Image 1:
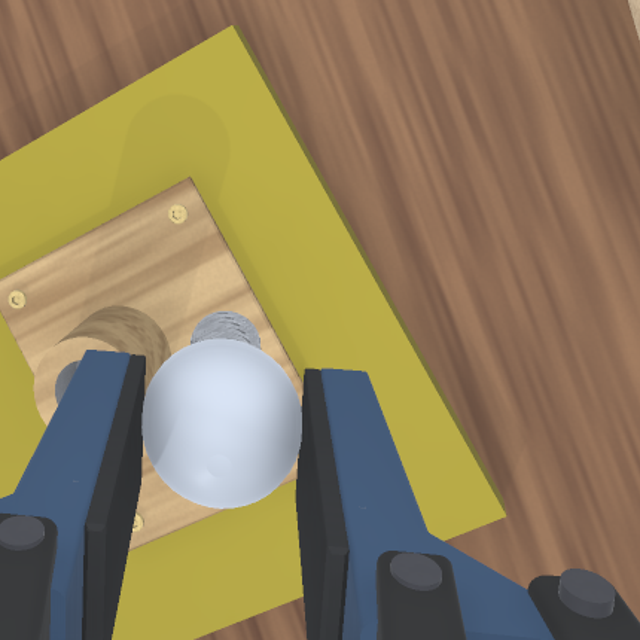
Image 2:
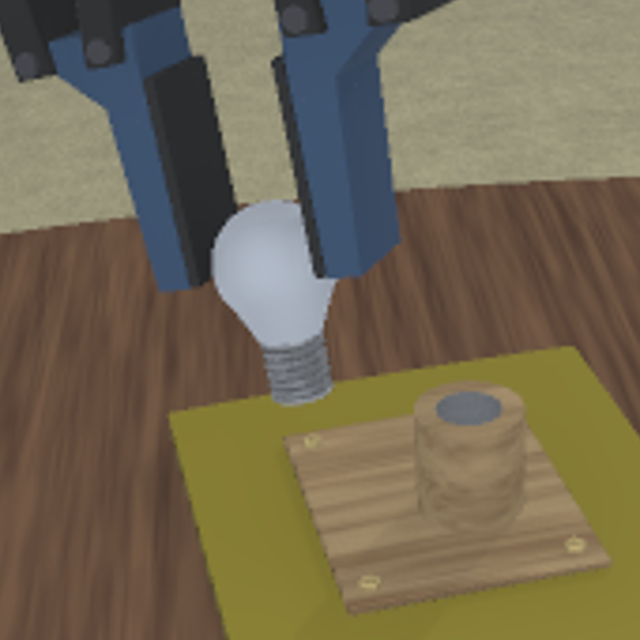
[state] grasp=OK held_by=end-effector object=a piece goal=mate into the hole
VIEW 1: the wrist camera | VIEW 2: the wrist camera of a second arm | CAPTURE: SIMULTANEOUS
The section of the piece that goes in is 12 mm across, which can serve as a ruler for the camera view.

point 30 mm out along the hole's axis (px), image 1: (24, 461)
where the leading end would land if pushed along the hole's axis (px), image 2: (307, 433)
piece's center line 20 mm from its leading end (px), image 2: (282, 293)
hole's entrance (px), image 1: (87, 393)
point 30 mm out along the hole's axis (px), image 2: (465, 269)

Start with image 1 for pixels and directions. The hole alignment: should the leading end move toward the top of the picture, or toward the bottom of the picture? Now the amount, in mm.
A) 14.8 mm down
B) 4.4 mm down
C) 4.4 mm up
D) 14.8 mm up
A

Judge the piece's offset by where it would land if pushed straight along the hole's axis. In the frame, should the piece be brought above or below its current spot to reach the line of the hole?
Below
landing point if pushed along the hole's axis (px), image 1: (235, 327)
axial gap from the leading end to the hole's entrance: 8.9 mm
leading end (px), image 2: (303, 393)
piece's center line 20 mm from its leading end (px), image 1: (222, 400)

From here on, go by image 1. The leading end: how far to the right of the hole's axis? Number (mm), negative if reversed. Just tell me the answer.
27.8

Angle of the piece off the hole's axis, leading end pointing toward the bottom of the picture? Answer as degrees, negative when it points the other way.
-7

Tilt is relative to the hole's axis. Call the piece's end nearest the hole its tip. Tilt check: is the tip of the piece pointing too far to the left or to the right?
left

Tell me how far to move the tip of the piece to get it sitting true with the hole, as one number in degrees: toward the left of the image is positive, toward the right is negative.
-9°
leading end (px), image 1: (225, 342)
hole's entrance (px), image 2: (468, 408)
